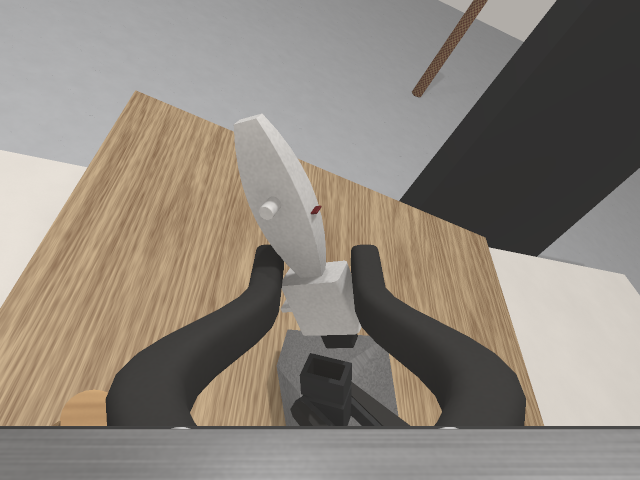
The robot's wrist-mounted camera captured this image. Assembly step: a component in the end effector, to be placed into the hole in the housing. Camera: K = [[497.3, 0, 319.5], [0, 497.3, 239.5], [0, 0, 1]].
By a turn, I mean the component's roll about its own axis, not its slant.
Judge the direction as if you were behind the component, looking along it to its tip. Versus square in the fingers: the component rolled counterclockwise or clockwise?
Clockwise

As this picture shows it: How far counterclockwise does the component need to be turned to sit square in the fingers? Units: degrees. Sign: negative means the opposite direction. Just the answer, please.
21
